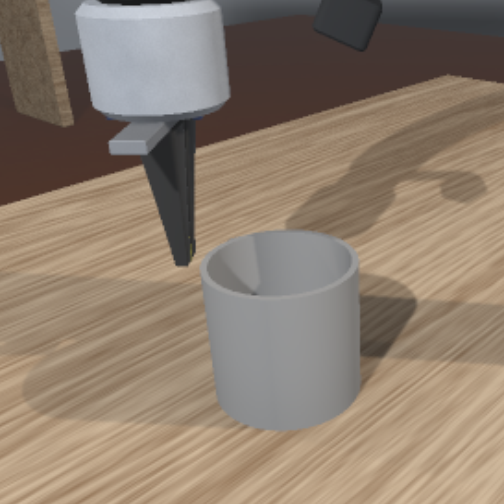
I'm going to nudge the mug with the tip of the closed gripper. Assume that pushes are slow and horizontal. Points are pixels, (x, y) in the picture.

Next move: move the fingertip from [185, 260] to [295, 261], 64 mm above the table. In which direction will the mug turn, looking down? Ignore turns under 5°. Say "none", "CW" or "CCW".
CW
